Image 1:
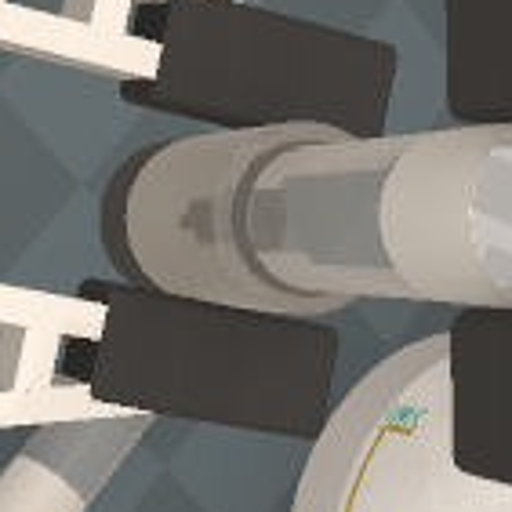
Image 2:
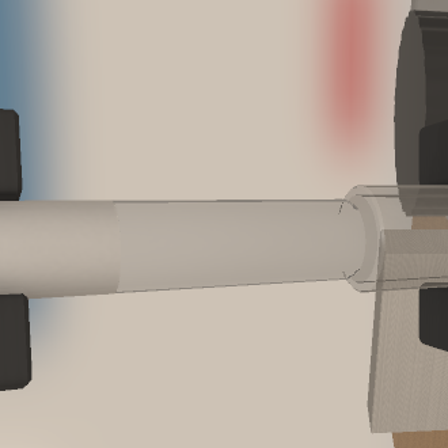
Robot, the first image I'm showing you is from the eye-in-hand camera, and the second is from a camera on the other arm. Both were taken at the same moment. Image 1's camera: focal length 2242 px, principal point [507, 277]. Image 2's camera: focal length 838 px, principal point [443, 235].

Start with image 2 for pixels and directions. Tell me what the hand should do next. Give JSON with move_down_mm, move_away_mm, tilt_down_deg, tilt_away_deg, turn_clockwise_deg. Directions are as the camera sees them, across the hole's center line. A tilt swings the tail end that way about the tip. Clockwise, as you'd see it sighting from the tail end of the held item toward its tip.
{"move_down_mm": 0.0, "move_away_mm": 0.0, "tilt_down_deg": 0, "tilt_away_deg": 0, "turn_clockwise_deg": 0}
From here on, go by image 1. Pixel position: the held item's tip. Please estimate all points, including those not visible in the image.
[312, 218]
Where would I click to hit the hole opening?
[307, 218]
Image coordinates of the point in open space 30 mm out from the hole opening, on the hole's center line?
[442, 216]
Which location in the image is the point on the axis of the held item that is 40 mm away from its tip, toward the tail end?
[507, 215]
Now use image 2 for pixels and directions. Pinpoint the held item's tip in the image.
[349, 239]
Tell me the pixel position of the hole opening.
[357, 239]
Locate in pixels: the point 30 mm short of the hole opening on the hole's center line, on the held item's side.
[141, 246]
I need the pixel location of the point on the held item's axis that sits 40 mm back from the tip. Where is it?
[42, 249]
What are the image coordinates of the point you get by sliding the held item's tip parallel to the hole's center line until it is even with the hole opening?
[357, 239]
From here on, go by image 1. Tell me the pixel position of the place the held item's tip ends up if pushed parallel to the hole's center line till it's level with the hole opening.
[307, 218]
